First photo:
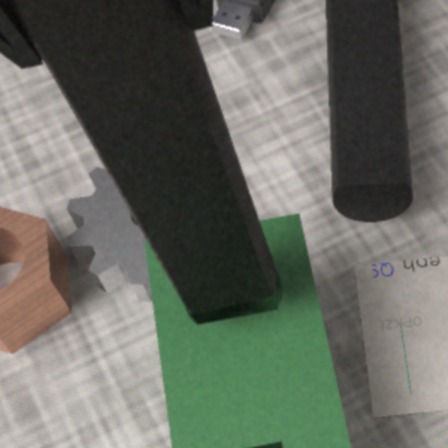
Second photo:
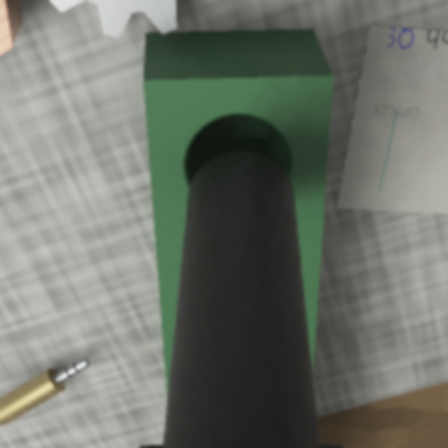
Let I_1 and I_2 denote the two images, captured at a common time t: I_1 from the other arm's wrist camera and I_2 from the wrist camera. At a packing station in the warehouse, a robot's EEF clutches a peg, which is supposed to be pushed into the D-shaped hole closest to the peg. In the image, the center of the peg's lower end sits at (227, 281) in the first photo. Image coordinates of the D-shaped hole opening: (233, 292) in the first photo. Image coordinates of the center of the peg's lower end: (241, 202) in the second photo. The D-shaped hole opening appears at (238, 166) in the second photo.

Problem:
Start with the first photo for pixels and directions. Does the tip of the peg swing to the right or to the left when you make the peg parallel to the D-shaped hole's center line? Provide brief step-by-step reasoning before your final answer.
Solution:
Tip at (227, 281)
50 mm back along its center line: (173, 161)
If it were straight, that would be at (190, 156)
The difference has a component of 17.2 px to the left
At about 4.8 px/mm, that's 17.2 / 4.8 = 3.6 mm
Its back end leans asin(3.6 / 50) = 4° that way, so its tip points to the right
=> left

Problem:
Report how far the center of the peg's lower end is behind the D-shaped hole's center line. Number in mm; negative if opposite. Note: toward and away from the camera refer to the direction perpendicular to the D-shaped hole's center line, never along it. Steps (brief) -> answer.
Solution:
The first photo: tip at (227, 281), D-shaped hole at (233, 292)
The second photo: tip at (241, 202), D-shaped hole at (238, 166)
Let g be the gap along the axis, d the offset away from the first photo's camera, and s the offset to the right in the first photo
s ≈ -0.5 mm
In the first photo it looks 3.2 mm out along the axis: 0.53 g + 0.85 d = 3.2
In the second photo it looks 8.5 mm out along the axis: 0.43 g - 0.9 d + 0.04 s = 8.5
Solving: g = 12.0 mm, d = -3.7 mm
=> -3.7
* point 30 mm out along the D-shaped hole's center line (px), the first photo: (214, 229)
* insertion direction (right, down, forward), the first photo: [0.01, 0.40, 0.92]
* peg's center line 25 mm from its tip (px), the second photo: (241, 256)
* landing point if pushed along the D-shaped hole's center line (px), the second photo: (237, 179)
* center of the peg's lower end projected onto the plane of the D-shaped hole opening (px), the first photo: (234, 303)

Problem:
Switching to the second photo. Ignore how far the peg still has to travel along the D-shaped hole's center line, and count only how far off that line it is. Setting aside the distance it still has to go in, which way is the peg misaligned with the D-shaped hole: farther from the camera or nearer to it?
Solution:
Farther

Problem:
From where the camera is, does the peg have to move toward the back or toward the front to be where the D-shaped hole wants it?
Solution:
front
